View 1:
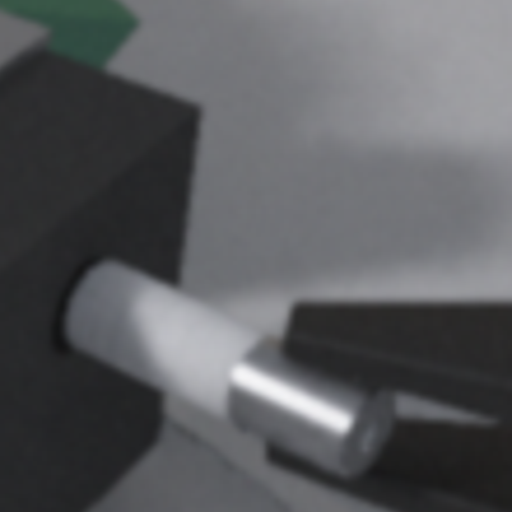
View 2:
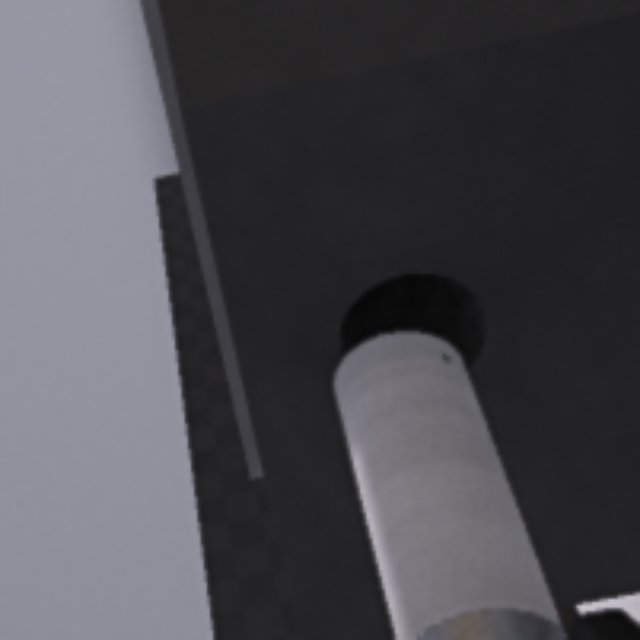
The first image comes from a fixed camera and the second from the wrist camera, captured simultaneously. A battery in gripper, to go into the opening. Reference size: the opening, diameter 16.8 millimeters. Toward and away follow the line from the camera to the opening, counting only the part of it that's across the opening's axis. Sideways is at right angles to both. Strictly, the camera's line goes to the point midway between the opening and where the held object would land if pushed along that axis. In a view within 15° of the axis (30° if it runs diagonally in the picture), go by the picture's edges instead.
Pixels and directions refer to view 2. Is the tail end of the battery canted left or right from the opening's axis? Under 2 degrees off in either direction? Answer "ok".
Left
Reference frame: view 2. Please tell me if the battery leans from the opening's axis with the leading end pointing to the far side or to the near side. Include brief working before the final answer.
If it were straight, the battery would be seen about 44° from end-on
It's seen about 51° from end-on
Its tail end leans 51 - 44 = 7° to the far side, so its leading end points to the near side
Answer: Near side
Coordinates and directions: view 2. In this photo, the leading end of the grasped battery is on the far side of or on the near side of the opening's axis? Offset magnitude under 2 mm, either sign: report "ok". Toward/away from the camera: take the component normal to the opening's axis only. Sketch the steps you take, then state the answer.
View 2: leading end at (398, 376), opening at (412, 335)
View 1: leading end at (94, 304), opening at (80, 305)
Let g be the gap along the axis, d the offset away from view 2's camera, and s the offset to the right in view 2
s ≈ -3.2 mm
In view 2 it looks 3.4 mm out along the axis: 0.68 g + 0.73 d + 0.01 s = 3.4
In view 1 it looks 1.9 mm out along the axis: 0.92 g - 0.26 d + 0.29 s = 1.9
Solving: g = 3.5 mm, d = 1.5 mm
Answer: ok
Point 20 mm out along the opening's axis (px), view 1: (192, 352)
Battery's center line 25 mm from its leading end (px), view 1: (226, 366)
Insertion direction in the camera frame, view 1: [-0.81, -0.36, 0.46]
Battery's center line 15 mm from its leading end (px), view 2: (436, 500)
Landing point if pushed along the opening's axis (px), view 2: (389, 354)
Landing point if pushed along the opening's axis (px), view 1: (74, 296)
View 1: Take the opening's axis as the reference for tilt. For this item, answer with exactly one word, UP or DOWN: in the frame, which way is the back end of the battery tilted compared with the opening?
DOWN
